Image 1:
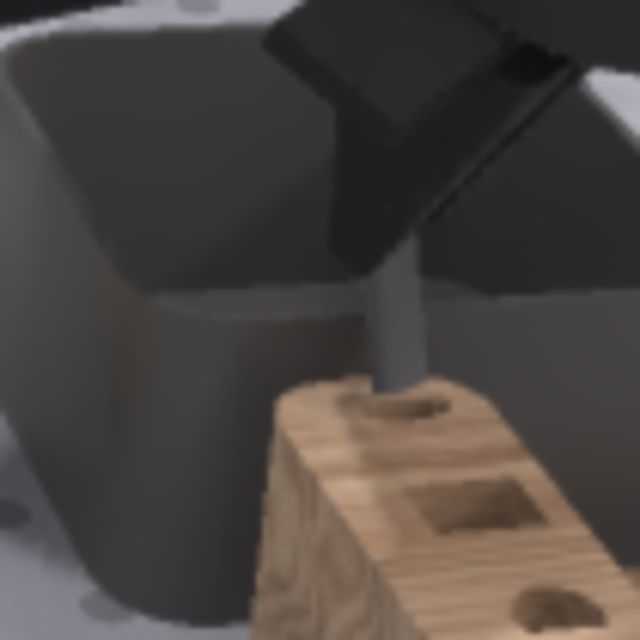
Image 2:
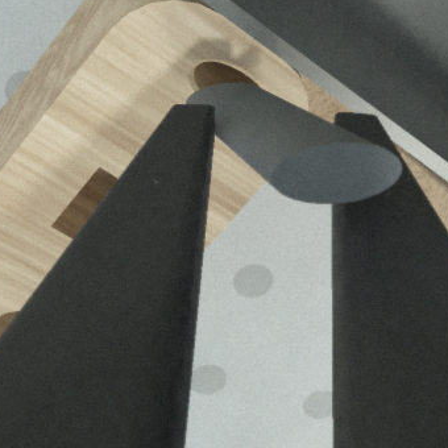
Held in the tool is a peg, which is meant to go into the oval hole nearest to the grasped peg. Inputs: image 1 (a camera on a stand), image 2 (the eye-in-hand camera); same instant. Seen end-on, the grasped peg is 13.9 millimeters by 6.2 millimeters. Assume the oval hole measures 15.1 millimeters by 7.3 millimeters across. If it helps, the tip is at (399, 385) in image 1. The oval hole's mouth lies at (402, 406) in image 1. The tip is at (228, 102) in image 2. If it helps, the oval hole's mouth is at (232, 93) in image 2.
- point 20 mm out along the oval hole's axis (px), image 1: (416, 298)
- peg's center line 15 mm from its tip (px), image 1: (392, 294)
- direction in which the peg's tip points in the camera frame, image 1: [0.09, 0.99, 0.10]
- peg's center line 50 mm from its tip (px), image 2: (331, 169)
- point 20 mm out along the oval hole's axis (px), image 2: (243, 152)
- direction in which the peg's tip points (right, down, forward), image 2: [-0.27, -0.08, 0.96]
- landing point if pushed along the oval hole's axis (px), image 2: (226, 91)
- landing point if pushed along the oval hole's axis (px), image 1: (396, 407)
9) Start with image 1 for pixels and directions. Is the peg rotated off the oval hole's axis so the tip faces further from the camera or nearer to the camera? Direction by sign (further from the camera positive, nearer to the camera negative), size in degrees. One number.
-16
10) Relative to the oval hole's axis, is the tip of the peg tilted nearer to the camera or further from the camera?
nearer
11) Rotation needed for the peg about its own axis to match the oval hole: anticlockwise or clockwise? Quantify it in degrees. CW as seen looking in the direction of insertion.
clockwise, 37 deg
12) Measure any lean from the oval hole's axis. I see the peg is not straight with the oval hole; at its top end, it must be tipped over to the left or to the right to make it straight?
It must be tipped to the right.
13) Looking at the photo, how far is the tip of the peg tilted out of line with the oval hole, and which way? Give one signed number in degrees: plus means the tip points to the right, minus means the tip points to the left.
12°
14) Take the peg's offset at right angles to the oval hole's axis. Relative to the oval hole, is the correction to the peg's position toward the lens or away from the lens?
Away from the lens
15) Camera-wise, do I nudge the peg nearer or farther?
farther
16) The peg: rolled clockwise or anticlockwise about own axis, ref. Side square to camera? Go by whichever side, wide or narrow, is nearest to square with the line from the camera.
clockwise
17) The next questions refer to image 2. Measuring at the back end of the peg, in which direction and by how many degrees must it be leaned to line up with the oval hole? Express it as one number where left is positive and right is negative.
+11°
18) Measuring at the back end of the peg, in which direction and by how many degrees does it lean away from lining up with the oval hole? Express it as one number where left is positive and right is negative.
-11°
